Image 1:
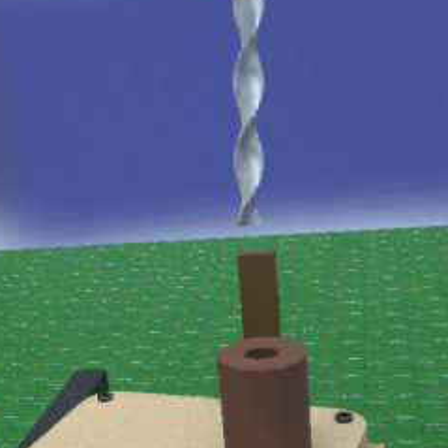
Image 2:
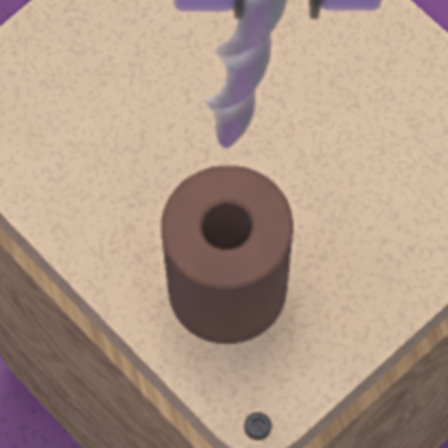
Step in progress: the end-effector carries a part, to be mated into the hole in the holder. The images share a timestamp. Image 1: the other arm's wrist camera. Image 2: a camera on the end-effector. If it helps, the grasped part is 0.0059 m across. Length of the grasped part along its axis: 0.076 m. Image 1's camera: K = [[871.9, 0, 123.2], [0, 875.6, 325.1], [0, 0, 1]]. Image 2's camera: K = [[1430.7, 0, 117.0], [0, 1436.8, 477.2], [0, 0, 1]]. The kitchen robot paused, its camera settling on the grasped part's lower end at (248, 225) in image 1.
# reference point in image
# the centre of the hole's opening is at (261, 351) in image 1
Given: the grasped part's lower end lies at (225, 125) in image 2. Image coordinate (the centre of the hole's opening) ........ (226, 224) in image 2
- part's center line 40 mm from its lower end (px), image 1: (248, 10)
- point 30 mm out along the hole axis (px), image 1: (250, 208)
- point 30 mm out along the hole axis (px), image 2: (225, 119)
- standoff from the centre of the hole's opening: 27 mm
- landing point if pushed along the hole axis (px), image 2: (226, 218)
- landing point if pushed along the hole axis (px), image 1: (257, 353)

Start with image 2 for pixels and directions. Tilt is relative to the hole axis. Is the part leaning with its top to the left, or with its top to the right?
Top to the right

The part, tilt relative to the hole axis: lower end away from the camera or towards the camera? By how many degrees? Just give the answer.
away, 8 deg

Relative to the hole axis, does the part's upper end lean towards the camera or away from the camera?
towards

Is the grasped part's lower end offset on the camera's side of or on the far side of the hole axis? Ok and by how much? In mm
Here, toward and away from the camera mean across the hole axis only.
far side, 1 mm

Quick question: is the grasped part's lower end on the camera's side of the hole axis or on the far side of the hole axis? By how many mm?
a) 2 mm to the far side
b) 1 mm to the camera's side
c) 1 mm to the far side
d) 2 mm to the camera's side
c

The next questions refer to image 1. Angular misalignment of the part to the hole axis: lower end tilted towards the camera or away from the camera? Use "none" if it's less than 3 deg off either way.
towards

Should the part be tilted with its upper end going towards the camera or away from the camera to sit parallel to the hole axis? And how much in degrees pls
towards, 8 deg
